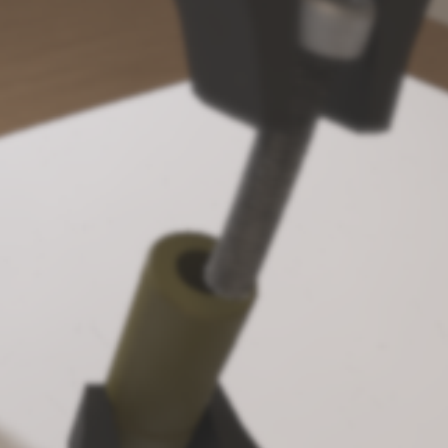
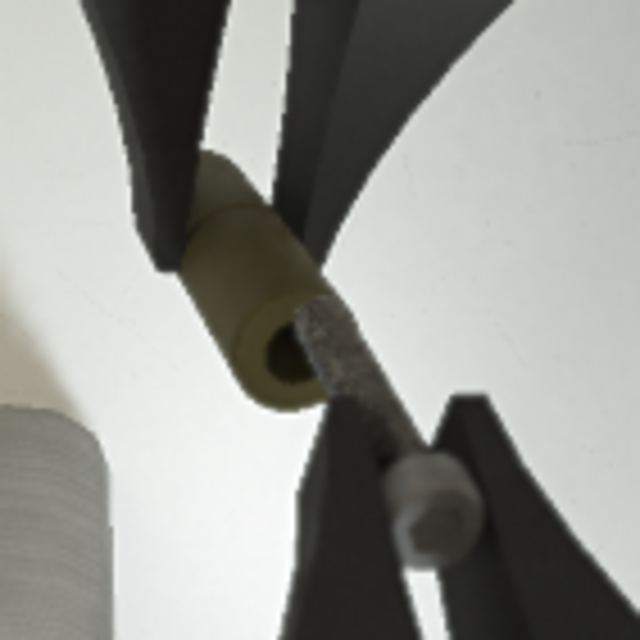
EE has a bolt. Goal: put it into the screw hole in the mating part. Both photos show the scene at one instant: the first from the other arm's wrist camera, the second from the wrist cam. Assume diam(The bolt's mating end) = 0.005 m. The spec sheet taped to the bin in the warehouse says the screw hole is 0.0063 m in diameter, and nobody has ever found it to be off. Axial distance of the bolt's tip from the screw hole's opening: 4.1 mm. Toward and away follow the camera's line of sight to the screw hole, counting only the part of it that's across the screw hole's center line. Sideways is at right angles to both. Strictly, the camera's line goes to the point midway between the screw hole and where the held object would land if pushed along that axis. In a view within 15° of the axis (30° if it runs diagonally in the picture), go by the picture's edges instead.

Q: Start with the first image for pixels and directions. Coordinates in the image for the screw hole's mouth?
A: (203, 271)

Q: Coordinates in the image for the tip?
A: (229, 281)

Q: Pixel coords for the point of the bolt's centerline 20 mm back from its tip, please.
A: (292, 109)

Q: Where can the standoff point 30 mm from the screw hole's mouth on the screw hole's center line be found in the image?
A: (288, 22)

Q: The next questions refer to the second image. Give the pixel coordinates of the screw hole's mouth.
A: (297, 353)

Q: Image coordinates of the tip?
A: (321, 320)

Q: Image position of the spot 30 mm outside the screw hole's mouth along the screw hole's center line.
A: (407, 530)

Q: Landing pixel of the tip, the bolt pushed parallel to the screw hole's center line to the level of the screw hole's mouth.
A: (307, 300)

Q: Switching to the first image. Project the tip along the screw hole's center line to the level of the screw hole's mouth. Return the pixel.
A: (217, 309)

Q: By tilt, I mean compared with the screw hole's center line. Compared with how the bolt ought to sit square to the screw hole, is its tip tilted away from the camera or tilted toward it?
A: Toward it

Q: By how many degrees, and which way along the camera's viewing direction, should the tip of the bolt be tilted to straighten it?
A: 3° away from the camera

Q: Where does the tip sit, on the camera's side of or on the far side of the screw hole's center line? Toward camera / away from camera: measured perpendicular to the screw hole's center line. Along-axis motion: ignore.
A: camera's side

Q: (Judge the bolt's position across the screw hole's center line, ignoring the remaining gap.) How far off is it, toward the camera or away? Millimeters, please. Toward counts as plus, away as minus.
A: +4 mm
